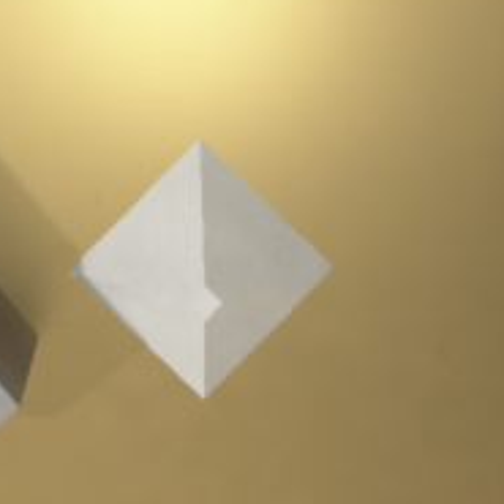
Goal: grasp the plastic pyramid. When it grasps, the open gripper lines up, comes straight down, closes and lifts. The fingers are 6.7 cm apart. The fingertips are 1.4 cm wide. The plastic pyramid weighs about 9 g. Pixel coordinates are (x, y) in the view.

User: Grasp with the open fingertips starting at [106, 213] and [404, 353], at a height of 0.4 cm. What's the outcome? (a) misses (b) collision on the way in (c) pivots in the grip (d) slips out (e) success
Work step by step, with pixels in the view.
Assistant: Way in: clear.
The fingers overlap it by 1.3 cm from their tips.
They meet a corner or a slope.
That's too steep for friction to hold.
Answer: d
